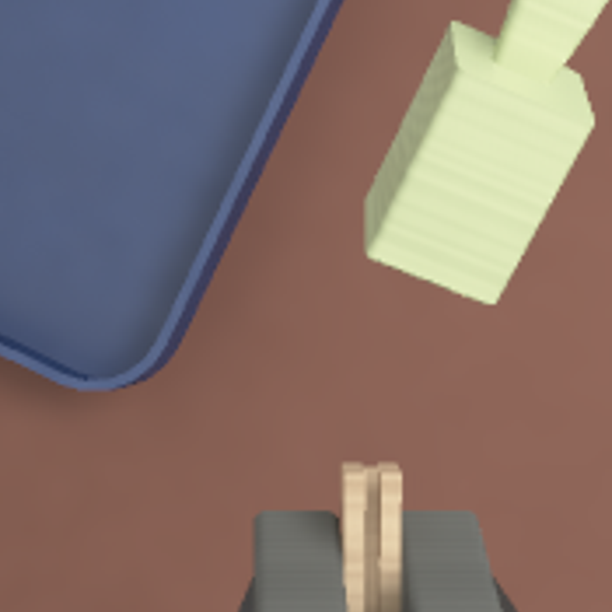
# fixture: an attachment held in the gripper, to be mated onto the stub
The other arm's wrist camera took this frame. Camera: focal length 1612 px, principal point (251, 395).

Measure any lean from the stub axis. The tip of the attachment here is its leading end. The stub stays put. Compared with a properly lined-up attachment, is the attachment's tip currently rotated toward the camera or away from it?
The tip is rotated 21° away from the camera.

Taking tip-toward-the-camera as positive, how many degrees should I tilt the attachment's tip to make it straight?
21 degrees

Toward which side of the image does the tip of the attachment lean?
Left

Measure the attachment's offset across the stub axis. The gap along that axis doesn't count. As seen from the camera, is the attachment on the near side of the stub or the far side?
far

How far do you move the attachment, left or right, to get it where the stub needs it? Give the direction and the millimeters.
6 mm left

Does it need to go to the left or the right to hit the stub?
left

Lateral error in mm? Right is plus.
6 mm
